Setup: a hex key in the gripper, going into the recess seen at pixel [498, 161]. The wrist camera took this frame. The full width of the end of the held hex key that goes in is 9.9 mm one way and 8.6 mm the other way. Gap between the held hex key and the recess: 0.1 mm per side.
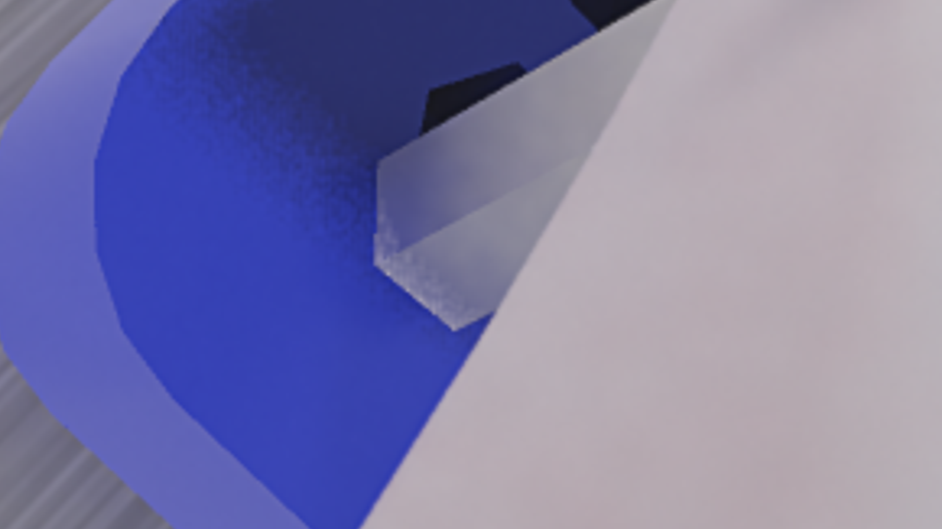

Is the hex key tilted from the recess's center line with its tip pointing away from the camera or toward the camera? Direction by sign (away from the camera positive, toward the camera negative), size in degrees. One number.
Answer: -10
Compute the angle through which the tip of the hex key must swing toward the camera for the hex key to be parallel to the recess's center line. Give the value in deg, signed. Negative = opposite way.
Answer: -10
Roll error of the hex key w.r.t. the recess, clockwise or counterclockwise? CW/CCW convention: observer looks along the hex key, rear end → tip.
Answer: counterclockwise
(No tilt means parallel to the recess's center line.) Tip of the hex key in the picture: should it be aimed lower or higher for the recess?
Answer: higher
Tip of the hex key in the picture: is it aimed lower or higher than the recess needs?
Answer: lower
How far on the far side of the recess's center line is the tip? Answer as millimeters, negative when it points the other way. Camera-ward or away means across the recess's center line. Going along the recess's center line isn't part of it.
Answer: -4.6
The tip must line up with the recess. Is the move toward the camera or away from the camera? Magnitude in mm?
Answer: away, 4.6 mm
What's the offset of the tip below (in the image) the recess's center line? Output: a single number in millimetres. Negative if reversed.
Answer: 2.7
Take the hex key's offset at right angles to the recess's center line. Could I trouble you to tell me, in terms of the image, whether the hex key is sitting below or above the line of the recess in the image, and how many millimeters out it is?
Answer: Below, 2.7 mm
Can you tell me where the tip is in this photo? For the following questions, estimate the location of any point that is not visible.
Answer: [448, 231]
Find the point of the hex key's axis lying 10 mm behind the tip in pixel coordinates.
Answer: [573, 163]
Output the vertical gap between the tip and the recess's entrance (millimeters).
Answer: 2.5 mm
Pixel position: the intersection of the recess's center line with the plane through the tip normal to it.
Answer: [522, 155]
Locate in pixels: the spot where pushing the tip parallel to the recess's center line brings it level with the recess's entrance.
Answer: [424, 236]
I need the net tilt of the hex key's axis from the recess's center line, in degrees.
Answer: 14°
